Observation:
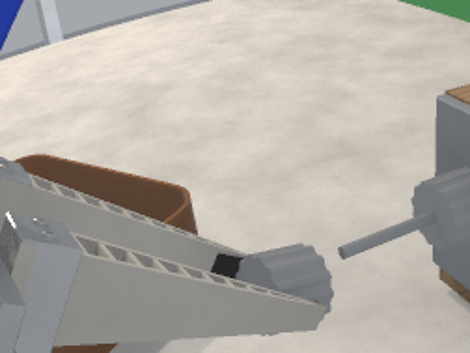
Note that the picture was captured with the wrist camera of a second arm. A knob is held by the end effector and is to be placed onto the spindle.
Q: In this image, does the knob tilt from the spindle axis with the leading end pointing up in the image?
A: No

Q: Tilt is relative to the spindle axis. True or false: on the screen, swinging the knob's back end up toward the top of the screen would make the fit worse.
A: True

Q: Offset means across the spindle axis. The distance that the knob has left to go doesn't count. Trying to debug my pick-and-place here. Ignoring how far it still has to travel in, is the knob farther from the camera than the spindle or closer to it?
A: Farther

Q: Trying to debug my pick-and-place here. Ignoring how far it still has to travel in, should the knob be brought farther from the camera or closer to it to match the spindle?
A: Closer

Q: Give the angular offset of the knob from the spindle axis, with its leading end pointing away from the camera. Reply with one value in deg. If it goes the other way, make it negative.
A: 14

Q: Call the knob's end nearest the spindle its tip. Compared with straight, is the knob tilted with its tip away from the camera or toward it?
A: It's tilted with its tip away from the camera.
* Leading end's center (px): (308, 282)
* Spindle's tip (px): (341, 253)
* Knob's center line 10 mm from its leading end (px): (287, 288)
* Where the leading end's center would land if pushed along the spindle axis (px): (342, 268)
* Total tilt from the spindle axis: 15°
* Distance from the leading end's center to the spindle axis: 0.008 m
